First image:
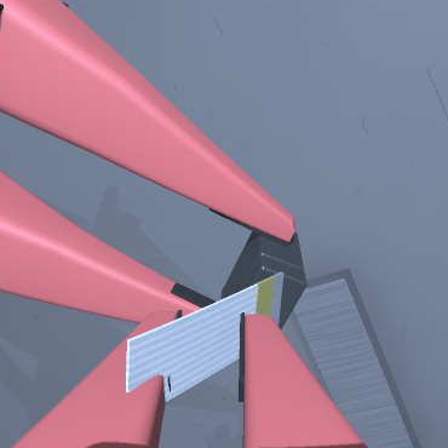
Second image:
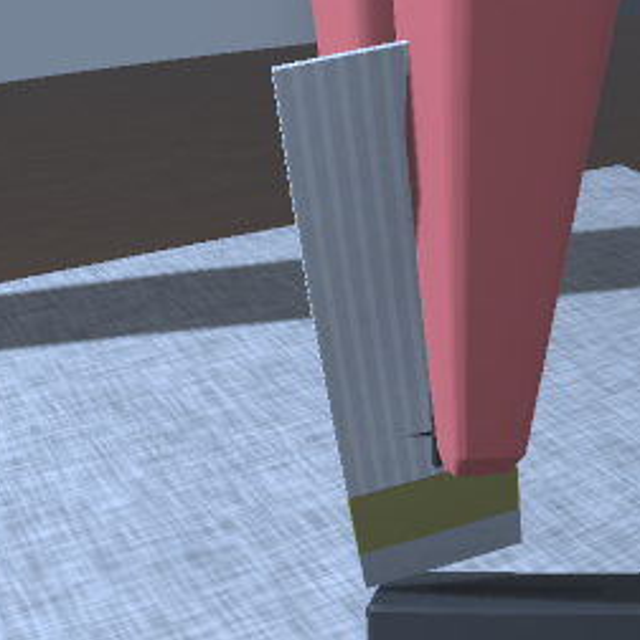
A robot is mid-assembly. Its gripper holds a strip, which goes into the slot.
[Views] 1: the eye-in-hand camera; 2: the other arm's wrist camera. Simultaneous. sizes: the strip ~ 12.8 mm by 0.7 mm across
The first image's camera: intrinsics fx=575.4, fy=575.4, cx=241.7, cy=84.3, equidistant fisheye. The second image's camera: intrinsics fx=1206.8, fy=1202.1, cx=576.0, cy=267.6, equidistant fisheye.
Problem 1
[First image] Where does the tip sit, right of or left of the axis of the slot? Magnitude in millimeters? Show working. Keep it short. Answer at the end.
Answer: Tip at (279, 303), slot at (260, 318)
Gap along the axis ≈ 1.7 mm
Pushed straight in, it lands at (278, 298)
Its miss has a component of 19.0 px right
Scale that way ≈ 5.11 px/mm
Offset = 19.0 / 5.11 = 3.7 mm
Answer: right, 3.7 mm

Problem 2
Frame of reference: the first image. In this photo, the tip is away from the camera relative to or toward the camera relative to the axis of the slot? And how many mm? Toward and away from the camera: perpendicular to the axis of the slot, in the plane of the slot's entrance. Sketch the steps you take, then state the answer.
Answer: The first image: tip at (279, 303), slot at (260, 318)
The second image: tip at (443, 562), slot at (516, 589)
Let g be the gap along the axis, d the offset away from the first image's camera, and s the offset to the right in the first image
s ≈ 3.7 mm
In the first image it looks -2.8 mm out along the axis: 0.56 g + 0.83 d - 0.02 s = -2.8
In the second image it looks 2.1 mm out along the axis: 0.95 g + 0.13 d + 0.27 s = 2.1
Solving: g = 1.8 mm, d = -4.5 mm
Answer: toward, 4.5 mm

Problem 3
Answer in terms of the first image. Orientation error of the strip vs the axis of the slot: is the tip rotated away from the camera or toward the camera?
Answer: away

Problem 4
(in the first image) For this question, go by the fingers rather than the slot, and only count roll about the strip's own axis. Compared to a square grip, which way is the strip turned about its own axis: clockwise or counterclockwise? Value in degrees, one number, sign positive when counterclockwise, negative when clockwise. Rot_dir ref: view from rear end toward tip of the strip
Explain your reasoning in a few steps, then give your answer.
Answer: Across its tip, its midline runs from (275, 333) to (282, 272)
Square in the fingers, that would run from (277, 334) to (280, 271)
So it's rolled about 4° clockwise
Answer: -4

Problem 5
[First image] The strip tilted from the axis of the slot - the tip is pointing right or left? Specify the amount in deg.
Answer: right, 29°

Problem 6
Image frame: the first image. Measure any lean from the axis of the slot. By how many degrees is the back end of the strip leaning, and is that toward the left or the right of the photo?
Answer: 29°, toward the left.

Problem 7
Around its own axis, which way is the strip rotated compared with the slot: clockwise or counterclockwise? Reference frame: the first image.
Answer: counterclockwise

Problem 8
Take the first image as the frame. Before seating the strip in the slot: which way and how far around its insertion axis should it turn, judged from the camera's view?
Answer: clockwise 22°

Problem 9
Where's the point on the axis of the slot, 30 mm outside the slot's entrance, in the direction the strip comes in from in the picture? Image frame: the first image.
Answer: (264, 423)

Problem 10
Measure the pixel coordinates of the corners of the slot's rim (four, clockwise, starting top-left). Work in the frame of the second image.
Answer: (431, 585), (603, 587), (603, 591), (429, 590)

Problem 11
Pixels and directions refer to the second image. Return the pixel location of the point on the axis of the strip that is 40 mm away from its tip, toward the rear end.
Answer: (389, 103)

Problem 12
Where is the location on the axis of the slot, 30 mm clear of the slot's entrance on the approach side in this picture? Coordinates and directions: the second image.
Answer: (514, 199)

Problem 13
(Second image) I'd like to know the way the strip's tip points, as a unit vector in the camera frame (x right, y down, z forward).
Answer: [0.01, 0.81, 0.58]

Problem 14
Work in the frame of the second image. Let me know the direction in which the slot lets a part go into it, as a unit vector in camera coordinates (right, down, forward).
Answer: [0.00, 1.00, 0.04]

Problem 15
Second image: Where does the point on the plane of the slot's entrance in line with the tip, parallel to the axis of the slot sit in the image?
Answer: (444, 583)
